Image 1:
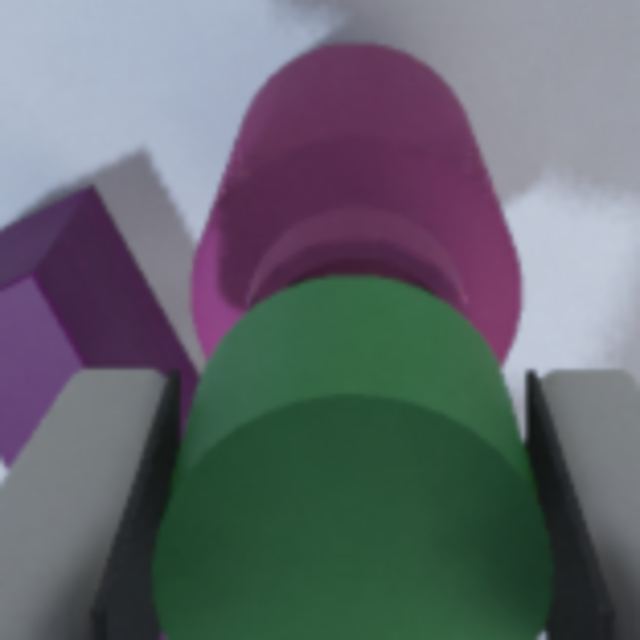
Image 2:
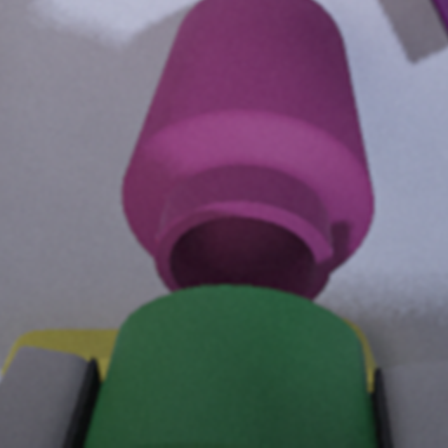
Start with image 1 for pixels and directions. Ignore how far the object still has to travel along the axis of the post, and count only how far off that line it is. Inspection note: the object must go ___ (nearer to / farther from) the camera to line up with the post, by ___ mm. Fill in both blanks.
Farther from, 0.8 mm
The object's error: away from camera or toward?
Toward the camera.
